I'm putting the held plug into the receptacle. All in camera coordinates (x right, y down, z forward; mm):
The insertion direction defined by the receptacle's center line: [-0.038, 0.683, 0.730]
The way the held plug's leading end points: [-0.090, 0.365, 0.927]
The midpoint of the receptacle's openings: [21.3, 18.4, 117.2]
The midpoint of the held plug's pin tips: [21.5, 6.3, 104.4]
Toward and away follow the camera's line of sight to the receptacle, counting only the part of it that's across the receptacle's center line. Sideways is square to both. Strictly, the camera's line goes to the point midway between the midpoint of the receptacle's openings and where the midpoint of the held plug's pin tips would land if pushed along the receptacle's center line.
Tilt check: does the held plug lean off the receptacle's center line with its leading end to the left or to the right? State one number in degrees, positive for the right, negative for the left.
-10.3
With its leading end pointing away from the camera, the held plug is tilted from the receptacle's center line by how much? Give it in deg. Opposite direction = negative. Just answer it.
19.3
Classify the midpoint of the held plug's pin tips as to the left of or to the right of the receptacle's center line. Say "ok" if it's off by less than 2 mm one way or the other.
ok
